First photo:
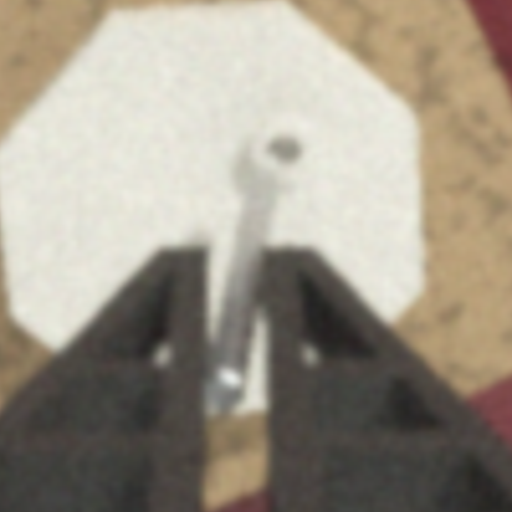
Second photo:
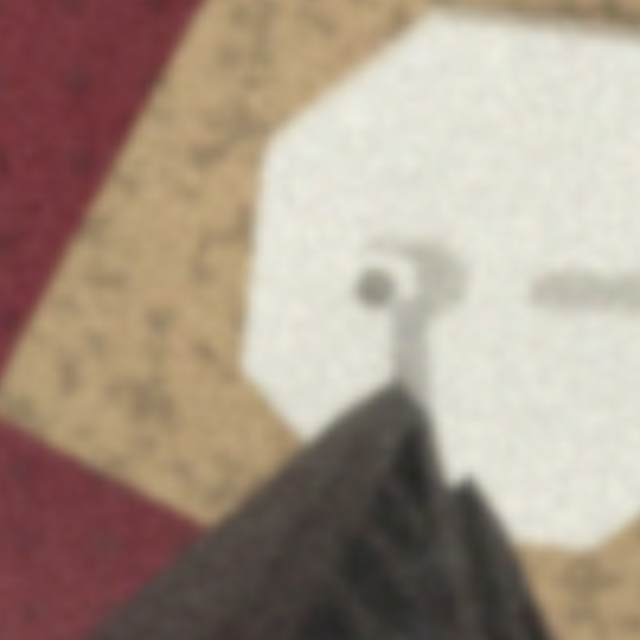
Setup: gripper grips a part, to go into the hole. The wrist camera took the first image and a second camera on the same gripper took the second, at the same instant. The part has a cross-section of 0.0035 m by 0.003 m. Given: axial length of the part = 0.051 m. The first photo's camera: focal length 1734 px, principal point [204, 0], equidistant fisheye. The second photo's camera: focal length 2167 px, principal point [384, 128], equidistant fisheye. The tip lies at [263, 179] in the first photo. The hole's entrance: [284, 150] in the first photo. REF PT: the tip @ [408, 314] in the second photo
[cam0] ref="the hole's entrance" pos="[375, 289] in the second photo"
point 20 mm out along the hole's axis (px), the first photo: [290, 218]
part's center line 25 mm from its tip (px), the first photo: [247, 267]
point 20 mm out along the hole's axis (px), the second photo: [370, 371]
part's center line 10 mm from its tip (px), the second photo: [411, 364]
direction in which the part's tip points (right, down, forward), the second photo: [-0.01, -0.30, 0.95]
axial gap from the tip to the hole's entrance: 4 mm
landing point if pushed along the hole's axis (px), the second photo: [408, 299]
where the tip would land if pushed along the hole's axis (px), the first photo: [263, 166]
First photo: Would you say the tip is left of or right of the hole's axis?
left
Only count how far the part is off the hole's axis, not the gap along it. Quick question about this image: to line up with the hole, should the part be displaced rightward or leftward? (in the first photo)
It should be displaced rightward.
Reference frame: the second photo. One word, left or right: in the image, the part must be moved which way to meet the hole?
left
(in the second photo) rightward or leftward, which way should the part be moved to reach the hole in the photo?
leftward
